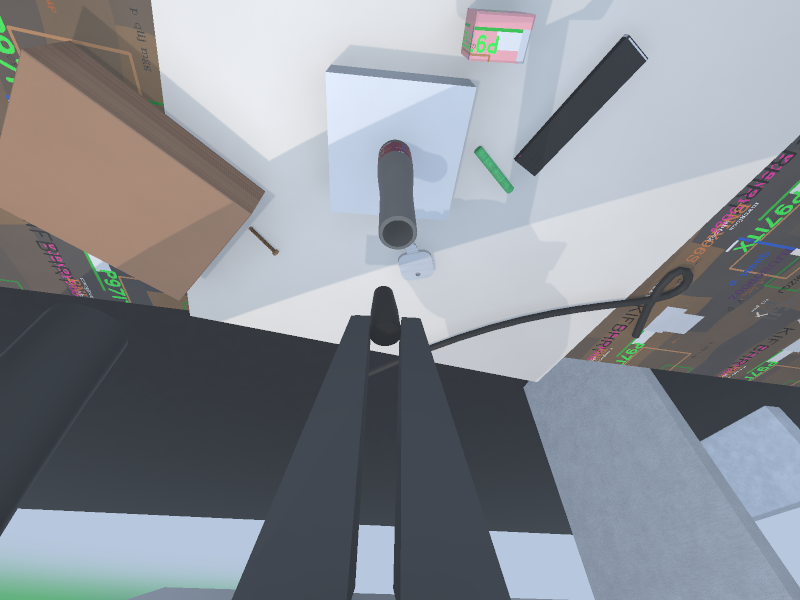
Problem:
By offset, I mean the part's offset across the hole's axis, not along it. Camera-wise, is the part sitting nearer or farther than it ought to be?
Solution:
farther
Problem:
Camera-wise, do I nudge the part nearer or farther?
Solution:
nearer
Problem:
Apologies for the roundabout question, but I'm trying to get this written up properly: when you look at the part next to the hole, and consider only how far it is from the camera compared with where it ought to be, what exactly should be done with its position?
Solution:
Move it closer to the camera
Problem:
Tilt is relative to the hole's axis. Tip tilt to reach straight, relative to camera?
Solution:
5.3° toward the camera.
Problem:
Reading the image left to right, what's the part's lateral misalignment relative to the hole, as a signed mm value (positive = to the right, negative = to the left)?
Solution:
-6.2 mm
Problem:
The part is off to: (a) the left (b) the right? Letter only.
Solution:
a
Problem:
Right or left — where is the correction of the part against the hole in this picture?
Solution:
Right
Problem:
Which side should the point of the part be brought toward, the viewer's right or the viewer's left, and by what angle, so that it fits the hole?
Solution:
The viewer's right, 2.5°
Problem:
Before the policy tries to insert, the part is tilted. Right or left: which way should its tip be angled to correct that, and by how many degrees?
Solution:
Right, 2.5 degrees
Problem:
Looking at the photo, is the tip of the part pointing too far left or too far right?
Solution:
It's pointing too far left.
